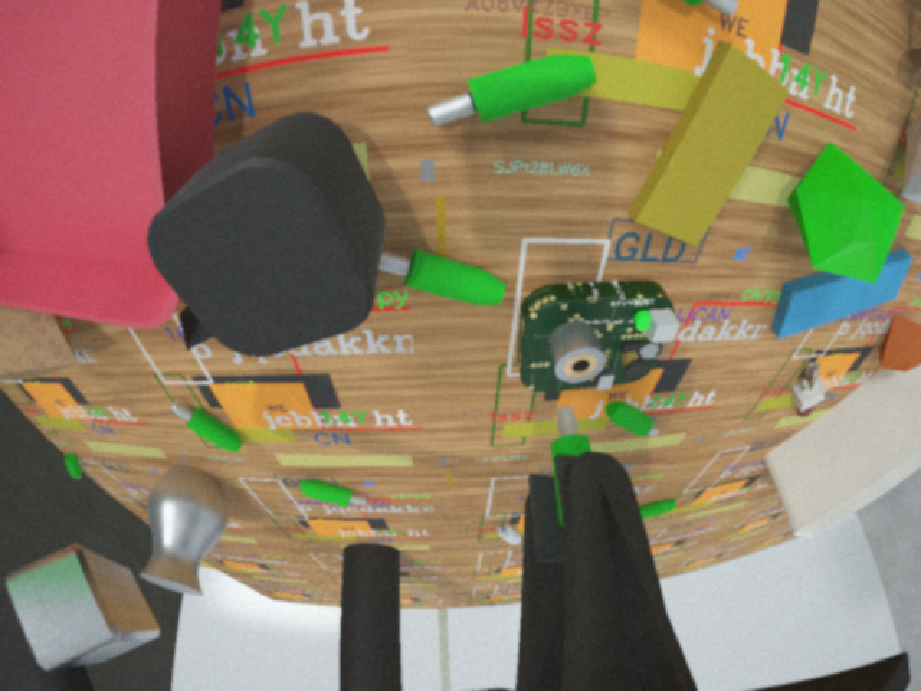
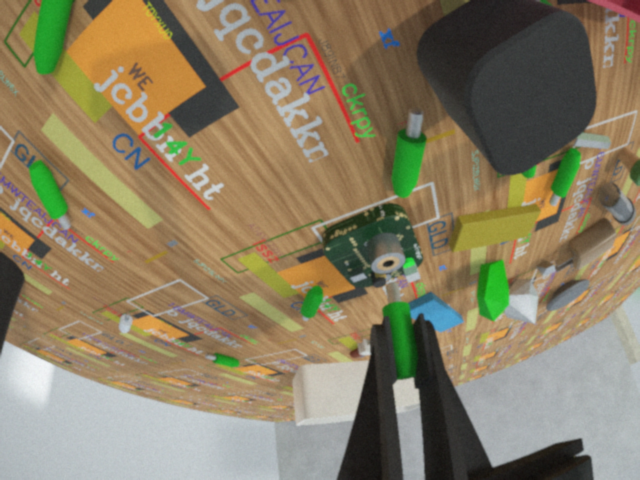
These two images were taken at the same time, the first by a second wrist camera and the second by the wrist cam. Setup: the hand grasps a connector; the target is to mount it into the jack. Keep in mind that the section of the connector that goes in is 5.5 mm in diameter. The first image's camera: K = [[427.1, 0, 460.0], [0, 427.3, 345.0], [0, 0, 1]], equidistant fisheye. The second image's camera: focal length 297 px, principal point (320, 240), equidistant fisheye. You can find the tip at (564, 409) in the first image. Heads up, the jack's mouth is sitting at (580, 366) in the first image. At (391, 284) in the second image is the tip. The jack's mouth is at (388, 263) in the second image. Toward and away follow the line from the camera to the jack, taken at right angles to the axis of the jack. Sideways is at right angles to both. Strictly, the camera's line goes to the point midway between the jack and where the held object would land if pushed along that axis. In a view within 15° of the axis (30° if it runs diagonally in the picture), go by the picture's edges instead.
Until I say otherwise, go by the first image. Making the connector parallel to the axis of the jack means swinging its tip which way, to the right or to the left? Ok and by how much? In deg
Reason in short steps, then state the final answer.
Tip at (564, 409)
10 mm back along its center line: (569, 439)
If it were straight, that would be at (571, 438)
The difference has a component of 2.2 px to the left
At about 3.6 px/mm, that's 2.2 / 3.6 = 0.6 mm
Its tail end leans asin(0.6 / 10) = 3° that way, so its tip points to the right
Answer: 3° left
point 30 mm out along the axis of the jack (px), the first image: (604, 447)
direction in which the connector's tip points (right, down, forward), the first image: [-0.02, -0.77, 0.64]
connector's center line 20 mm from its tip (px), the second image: (398, 328)
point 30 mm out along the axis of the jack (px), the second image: (404, 321)
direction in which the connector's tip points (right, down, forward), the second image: [-0.02, -0.77, 0.64]
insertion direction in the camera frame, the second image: [-0.11, -0.77, 0.63]
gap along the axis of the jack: 15.7 mm
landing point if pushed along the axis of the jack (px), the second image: (383, 254)
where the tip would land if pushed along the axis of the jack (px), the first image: (553, 368)
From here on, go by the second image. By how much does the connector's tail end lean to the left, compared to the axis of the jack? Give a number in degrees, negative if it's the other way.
+5
